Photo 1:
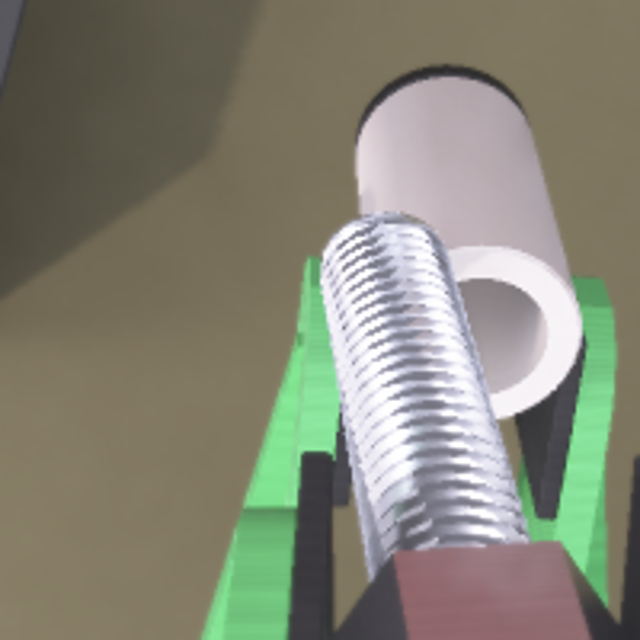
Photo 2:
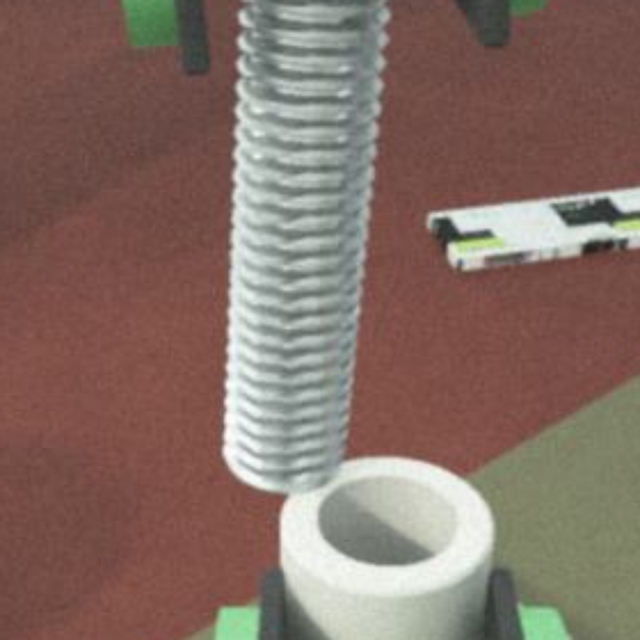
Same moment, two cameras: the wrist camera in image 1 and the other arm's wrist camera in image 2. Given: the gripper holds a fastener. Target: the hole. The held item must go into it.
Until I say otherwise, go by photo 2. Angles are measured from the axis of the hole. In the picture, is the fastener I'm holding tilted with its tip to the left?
Yes
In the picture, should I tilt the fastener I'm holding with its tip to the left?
No
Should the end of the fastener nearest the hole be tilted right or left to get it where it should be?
right
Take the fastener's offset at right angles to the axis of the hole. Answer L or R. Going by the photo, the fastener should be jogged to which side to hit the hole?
R
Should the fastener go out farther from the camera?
No
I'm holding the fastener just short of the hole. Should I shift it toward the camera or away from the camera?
I should shift it toward the camera.
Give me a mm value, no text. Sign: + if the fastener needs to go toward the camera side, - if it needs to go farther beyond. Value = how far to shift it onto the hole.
7.7
